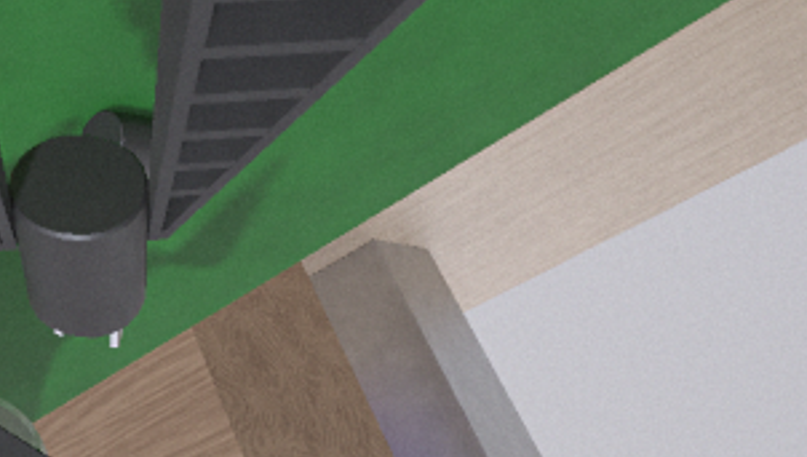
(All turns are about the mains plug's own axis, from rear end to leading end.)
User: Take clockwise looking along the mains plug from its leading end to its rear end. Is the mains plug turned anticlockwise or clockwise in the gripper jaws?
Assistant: Anticlockwise
